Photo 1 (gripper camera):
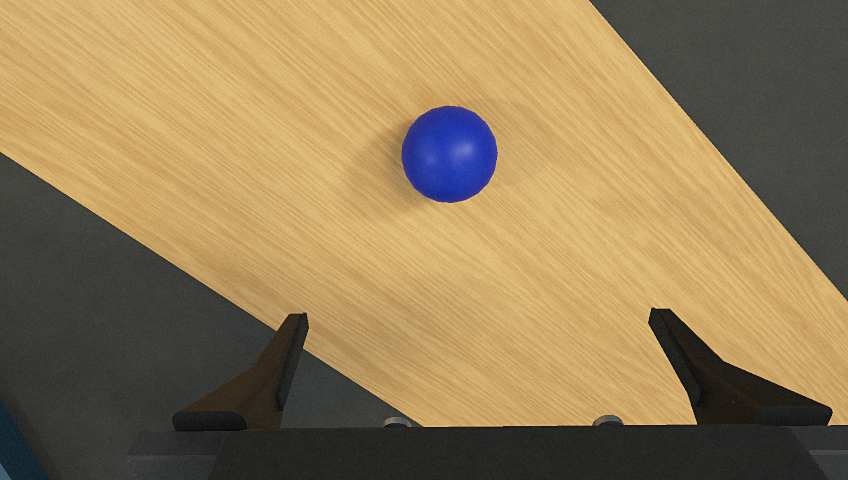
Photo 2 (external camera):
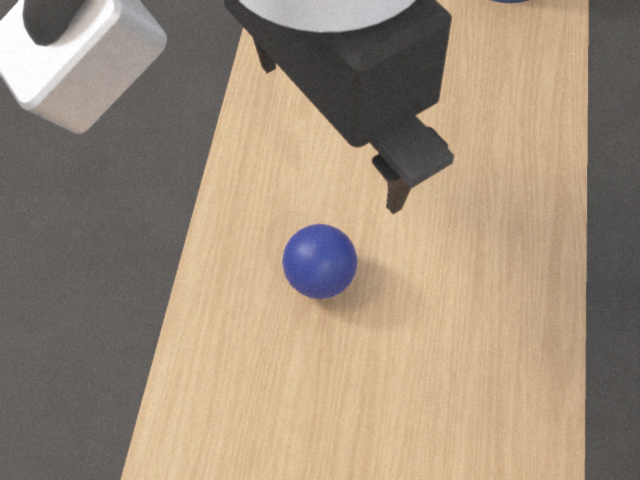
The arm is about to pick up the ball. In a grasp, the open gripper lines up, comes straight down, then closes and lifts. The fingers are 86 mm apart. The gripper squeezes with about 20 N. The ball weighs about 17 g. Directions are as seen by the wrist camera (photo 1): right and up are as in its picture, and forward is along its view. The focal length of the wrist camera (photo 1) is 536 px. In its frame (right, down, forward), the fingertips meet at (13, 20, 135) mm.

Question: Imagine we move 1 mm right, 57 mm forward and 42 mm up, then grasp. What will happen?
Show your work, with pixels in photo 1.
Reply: Open fingertips: (344, 181) and (584, 176)
Their height above the table: 40 mm
Way in: clear.
Between the pads: nothing. They close 3 mm short of it.
Answer: The fingers miss it, and close on air.

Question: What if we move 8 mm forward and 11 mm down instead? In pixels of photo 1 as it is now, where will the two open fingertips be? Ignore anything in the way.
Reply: (314, 356) and (636, 352)

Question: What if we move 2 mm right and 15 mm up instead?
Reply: (314, 262) and (656, 256)

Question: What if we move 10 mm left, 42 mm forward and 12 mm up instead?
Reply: (305, 265) and (565, 261)
